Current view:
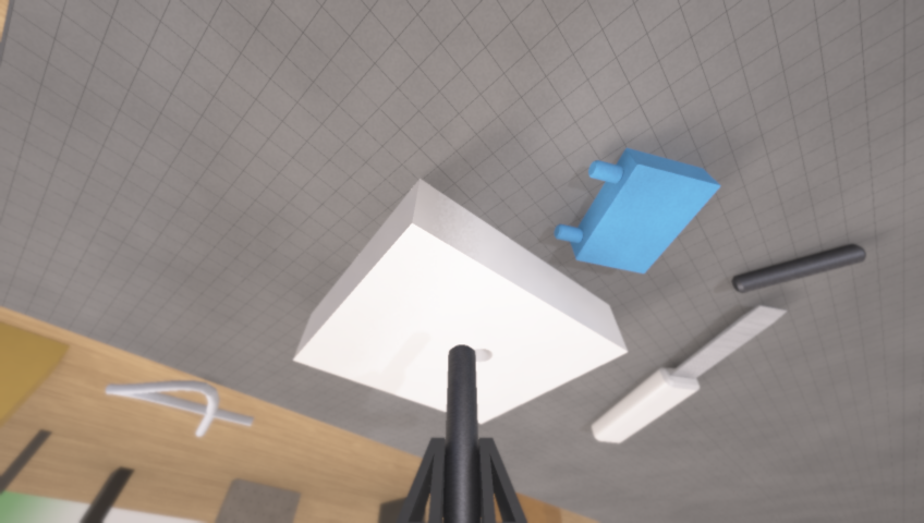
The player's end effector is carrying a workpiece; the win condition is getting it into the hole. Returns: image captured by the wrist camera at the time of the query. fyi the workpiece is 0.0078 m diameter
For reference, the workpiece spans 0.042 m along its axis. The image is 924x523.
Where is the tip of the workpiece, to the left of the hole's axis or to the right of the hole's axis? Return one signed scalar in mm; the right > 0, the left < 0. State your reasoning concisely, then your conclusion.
Leading end at [461, 349], hole at [480, 355]
Gap along the axis ≈ 23.5 mm
Pushed straight in, it lands at [461, 288]
Its miss has a component of 16.5 px to the left
Scale that way ≈ 2.68 px/mm
Offset = 16.5 / 2.68 = 6.2 mm
Answer: -6.2
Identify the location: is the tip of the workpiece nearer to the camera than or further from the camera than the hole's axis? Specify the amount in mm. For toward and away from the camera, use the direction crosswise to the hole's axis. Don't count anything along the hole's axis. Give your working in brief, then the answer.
Leading end at [461, 349], hole at [480, 355]
Gap along the axis ≈ 23.5 mm
Pushed straight in, it lands at [461, 288]
Its miss has a component of 67.0 px nearer to the camera
Scale that way ≈ 1.62 px/mm
Offset = 67.0 / 1.62 = 41.4 mm
Answer: Nearer, 41.4 mm
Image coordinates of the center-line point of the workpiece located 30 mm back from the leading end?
[461, 467]
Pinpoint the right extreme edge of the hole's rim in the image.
[493, 355]
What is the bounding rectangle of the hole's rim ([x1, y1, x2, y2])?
[467, 348, 493, 362]
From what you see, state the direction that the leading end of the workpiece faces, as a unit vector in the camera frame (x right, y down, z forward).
[0.00, -0.68, 0.73]
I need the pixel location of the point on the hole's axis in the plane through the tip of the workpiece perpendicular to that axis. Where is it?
[483, 412]
